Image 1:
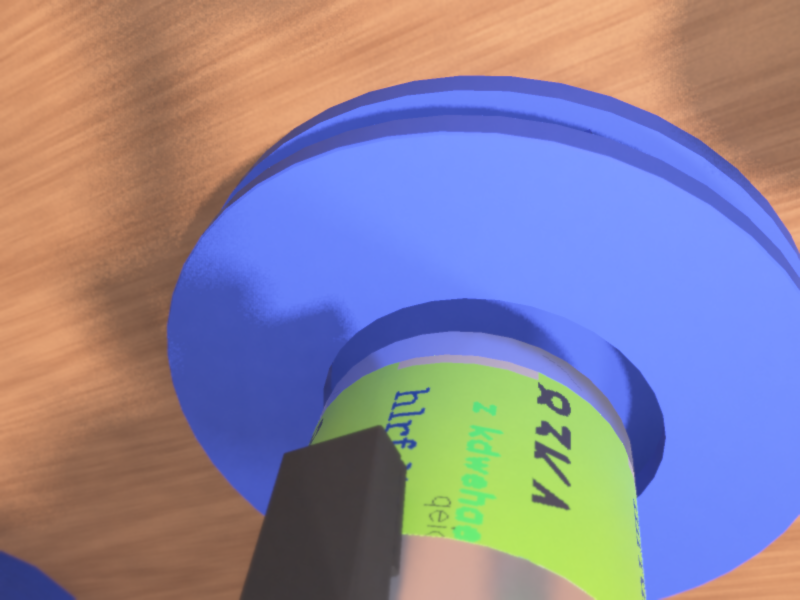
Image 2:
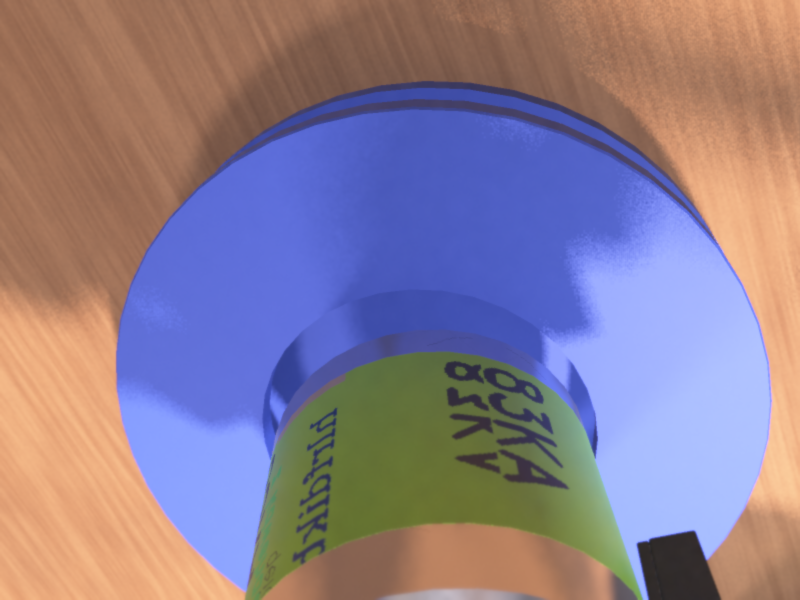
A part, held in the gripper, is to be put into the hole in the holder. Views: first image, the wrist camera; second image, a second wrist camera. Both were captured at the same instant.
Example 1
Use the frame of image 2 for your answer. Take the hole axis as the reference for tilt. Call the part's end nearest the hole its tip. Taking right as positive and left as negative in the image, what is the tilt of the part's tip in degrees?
-8.0°
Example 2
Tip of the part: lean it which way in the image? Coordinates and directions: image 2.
Right
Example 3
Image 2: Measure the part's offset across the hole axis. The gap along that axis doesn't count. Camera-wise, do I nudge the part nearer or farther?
farther
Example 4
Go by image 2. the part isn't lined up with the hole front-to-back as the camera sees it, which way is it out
forward, toward the camera
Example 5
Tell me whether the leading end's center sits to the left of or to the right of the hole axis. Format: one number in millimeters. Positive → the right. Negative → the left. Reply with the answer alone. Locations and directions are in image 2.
1.1
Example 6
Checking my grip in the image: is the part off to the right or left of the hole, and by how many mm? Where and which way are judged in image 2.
Right, 1.1 mm
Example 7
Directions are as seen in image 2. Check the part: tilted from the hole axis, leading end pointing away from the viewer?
no
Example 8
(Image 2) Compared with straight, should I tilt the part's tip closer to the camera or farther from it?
Farther from the camera.
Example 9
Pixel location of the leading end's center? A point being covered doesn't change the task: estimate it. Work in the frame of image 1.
(471, 456)
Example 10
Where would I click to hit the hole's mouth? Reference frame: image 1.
(487, 432)
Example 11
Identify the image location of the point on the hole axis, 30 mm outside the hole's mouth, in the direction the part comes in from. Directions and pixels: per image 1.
(465, 558)
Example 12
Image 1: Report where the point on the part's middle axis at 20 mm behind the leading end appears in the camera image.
(459, 532)
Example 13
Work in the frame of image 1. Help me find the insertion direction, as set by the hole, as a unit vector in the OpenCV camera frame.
[0.21, -0.62, 0.76]
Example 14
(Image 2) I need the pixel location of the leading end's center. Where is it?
(429, 456)
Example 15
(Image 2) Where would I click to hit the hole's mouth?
(426, 440)
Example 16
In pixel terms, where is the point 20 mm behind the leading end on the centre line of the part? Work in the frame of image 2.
(434, 530)
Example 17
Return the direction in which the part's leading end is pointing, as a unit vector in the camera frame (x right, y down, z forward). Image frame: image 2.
[-0.02, -0.48, 0.88]
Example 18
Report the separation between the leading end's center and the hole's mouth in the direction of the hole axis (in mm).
7.9
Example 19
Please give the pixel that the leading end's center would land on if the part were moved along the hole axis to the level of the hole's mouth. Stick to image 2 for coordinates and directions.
(432, 432)
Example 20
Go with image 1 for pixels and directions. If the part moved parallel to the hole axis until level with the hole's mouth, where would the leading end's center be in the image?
(477, 426)
